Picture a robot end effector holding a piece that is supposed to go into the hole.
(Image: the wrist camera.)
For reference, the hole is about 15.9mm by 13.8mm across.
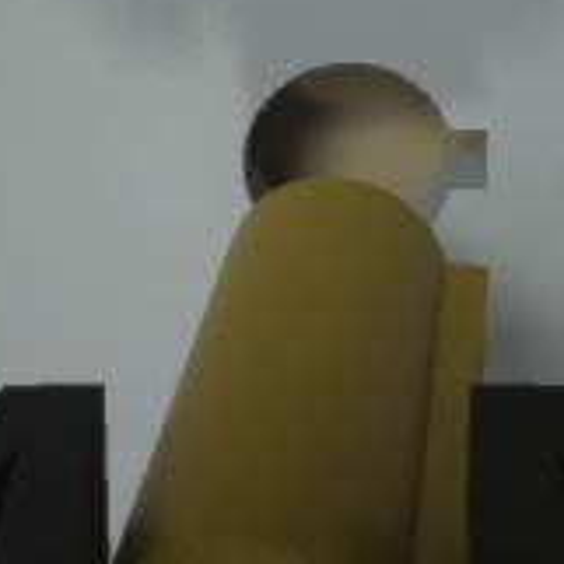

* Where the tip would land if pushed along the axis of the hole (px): (331, 182)
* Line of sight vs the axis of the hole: 26 degrees
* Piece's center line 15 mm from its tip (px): (299, 442)

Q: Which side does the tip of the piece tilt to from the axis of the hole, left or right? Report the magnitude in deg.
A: 9 degrees right

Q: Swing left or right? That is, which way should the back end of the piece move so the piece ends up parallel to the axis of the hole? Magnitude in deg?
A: 9 degrees right
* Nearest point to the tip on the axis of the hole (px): (357, 261)
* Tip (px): (337, 281)

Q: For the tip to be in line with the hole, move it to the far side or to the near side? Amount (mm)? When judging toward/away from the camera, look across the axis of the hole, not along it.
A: 1.1 mm to the near side

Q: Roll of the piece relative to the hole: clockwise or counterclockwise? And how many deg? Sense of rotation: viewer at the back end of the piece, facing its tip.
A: 2 degrees clockwise

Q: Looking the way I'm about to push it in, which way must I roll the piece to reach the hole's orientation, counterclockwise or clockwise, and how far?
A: Counterclockwise, 2°.
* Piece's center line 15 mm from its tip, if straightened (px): (345, 440)
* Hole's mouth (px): (349, 164)

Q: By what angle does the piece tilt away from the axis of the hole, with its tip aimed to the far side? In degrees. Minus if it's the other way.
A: 0

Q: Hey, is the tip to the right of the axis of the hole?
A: No
